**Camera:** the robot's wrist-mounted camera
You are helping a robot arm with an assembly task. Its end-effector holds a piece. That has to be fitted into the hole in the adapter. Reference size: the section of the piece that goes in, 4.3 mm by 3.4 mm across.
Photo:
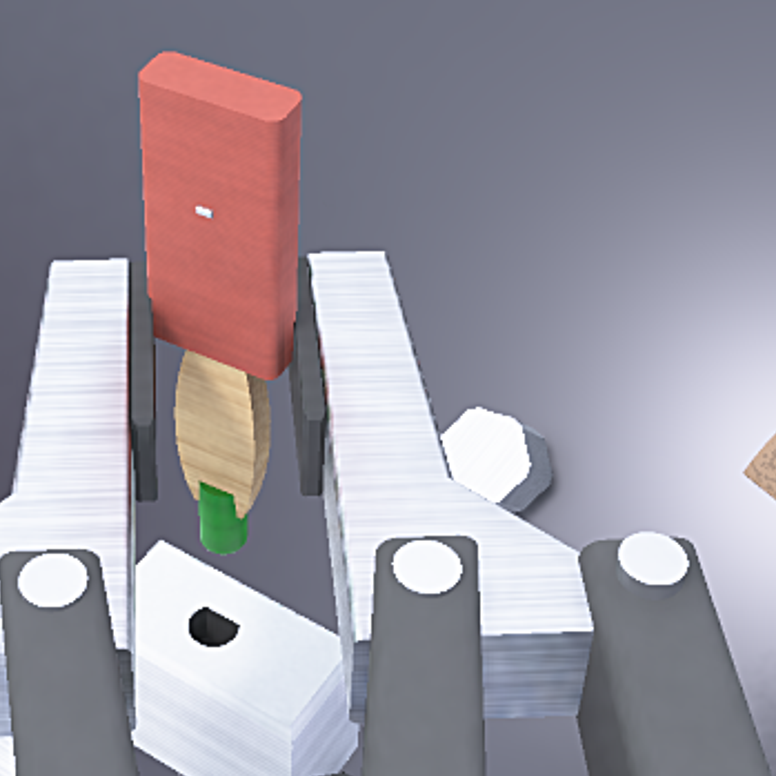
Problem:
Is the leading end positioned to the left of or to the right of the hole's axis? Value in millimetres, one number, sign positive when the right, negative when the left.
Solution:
1.0
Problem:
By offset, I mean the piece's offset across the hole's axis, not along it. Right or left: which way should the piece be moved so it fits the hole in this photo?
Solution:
left
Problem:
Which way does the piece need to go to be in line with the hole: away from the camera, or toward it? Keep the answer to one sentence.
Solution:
It needs to go toward the camera.
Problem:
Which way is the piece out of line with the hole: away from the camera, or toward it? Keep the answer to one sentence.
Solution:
It is out of line away from the camera.
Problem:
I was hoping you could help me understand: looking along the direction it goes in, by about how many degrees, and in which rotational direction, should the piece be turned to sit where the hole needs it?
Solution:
5° clockwise
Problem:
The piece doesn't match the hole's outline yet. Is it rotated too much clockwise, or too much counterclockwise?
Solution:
It's rotated too much counterclockwise.
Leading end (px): (223, 536)
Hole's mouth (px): (213, 626)
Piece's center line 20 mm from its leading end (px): (222, 376)
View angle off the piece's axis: 41°
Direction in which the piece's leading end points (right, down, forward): [0.01, 0.78, 0.62]
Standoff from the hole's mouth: 11.4 mm
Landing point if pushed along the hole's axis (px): (224, 617)
